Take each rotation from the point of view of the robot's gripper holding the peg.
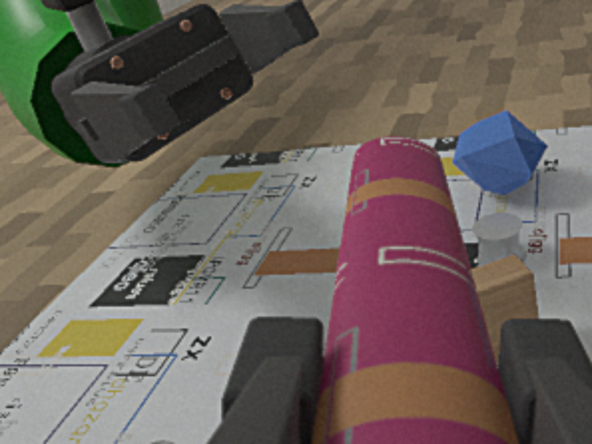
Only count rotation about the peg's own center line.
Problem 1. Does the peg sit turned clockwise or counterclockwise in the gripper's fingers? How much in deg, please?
Clockwise, 3 degrees
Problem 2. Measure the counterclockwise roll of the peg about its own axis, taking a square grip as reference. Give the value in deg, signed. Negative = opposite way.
-3
